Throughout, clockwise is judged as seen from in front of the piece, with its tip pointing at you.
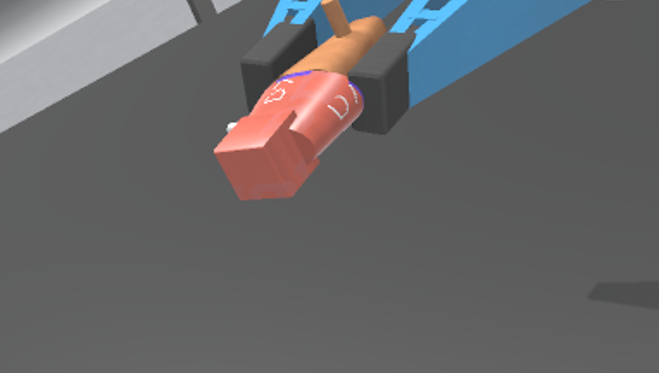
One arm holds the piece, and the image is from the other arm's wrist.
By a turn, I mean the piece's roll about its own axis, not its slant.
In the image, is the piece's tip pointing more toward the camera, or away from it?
toward

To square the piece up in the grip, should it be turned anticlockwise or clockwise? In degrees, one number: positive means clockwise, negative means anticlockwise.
17.4
